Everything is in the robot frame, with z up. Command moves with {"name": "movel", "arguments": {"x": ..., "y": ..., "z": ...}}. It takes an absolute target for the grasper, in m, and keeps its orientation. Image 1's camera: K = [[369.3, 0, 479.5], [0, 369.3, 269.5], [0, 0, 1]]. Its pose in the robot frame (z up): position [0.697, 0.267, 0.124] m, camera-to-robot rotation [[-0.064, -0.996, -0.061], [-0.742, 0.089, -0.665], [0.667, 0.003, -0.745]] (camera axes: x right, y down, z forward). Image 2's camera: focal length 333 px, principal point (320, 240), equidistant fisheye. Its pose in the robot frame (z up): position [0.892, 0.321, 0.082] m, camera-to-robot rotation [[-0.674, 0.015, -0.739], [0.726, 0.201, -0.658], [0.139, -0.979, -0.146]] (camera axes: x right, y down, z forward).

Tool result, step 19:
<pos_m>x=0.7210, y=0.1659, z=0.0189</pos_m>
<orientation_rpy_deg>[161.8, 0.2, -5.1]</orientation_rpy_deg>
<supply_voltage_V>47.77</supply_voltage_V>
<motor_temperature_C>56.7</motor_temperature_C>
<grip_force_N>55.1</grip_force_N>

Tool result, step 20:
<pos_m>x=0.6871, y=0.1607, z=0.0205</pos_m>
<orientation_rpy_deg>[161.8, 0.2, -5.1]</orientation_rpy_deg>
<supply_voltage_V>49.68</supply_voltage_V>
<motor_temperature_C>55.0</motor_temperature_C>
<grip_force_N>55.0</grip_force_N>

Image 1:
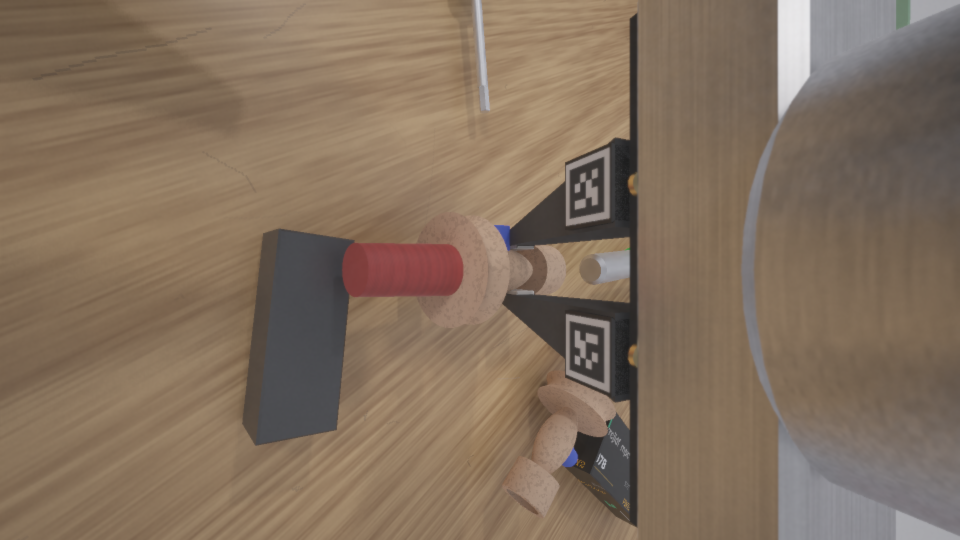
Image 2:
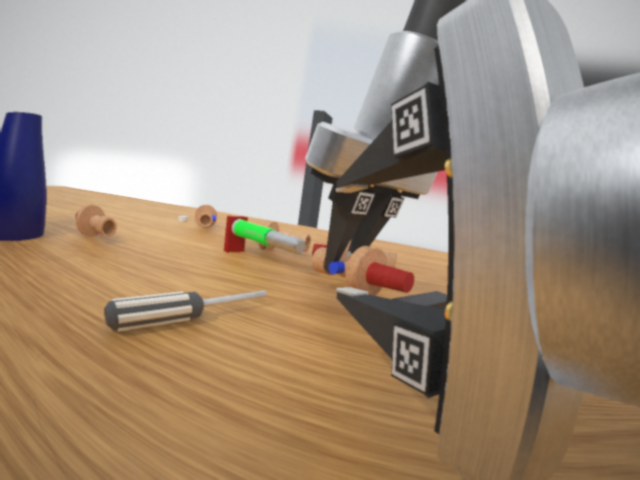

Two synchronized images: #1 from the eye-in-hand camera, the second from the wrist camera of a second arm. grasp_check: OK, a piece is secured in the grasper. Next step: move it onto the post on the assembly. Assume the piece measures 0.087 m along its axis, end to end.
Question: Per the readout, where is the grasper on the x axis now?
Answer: 0.6871
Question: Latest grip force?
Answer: 55.0 N
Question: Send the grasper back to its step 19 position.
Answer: {"name": "movel", "arguments": {"x": 0.7210, "y": 0.1659, "z": 0.0189}}
